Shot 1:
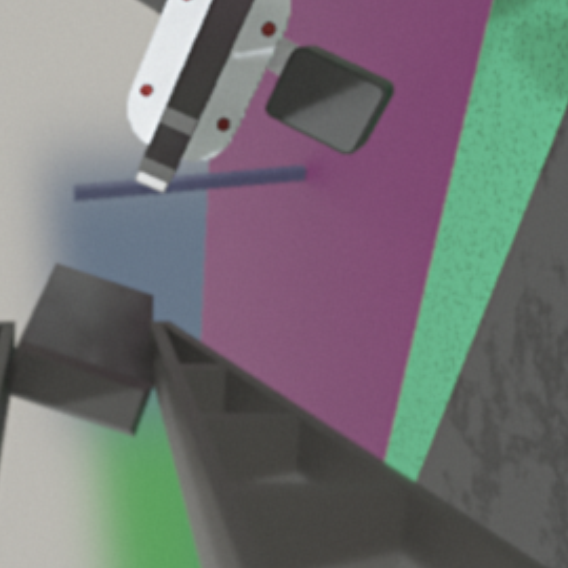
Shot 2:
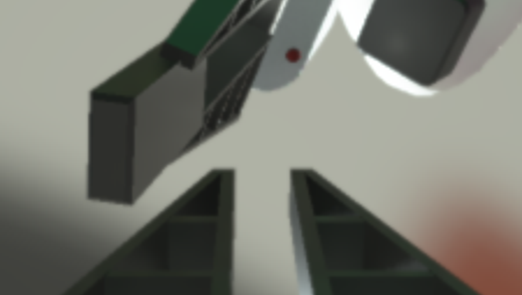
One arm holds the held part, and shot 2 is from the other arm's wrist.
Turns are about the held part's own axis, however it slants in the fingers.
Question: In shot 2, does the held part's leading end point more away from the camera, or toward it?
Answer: Toward
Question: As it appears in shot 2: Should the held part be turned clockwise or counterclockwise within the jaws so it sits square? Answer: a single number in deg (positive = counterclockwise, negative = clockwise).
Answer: -18
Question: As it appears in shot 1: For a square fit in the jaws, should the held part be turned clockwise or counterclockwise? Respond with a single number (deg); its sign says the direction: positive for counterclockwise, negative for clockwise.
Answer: 18
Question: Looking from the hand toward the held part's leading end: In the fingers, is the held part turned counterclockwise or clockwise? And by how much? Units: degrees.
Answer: 18 degrees clockwise
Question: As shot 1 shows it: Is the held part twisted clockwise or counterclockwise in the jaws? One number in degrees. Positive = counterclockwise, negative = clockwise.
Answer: -18
